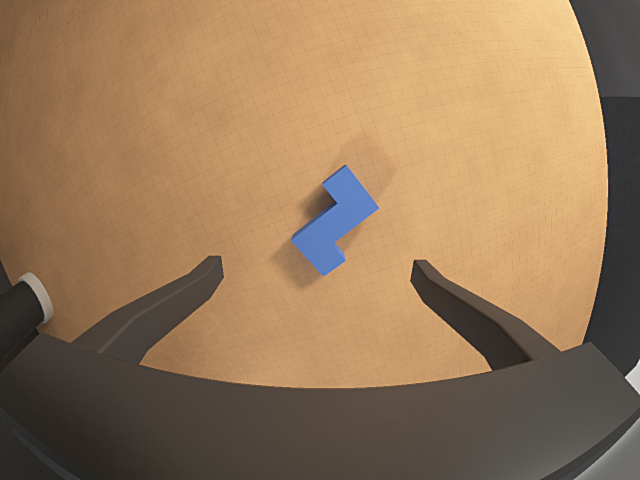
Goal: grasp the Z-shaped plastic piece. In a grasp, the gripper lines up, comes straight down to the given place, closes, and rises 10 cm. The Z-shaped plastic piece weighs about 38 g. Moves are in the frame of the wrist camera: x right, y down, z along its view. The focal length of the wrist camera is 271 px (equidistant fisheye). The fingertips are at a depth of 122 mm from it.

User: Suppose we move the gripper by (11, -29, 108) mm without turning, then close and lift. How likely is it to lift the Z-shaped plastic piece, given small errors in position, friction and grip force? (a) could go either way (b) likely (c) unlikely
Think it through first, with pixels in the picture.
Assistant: Open fingertips: (278, 221) and (382, 223)
Their height above the table: 4 mm
Way in: clear.
The fingers overlap it by 11 mm from their tips.
Width at the pads: 48 mm
Once gripped, the pads press on it about 10° from head-on.
Weight: about 38 g
Center of mass: (334, 221), 2 mm horizontally from the middle of where it's gripped
The pads can hold that.
Answer: b
